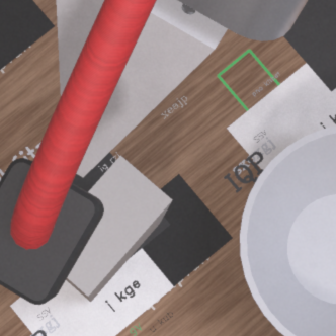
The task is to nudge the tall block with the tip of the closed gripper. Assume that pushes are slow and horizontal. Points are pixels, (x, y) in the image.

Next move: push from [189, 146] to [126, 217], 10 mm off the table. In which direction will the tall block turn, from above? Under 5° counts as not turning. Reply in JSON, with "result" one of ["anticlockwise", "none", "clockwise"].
{"result": "none"}
